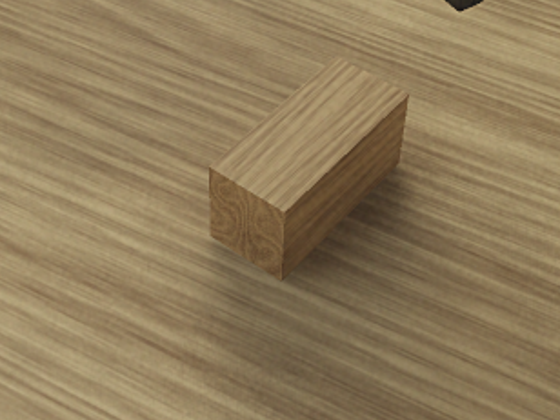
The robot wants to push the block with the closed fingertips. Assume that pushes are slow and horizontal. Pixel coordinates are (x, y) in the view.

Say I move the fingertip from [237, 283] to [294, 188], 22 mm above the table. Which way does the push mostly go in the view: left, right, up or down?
up

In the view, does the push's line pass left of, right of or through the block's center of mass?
Through it

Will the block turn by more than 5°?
No
